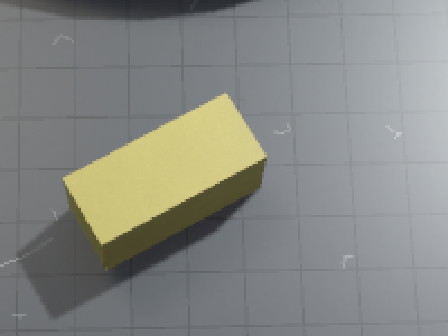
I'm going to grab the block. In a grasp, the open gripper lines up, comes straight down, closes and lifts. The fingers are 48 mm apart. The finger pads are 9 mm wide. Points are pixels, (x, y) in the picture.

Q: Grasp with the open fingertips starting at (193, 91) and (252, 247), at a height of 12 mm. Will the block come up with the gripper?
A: Yes
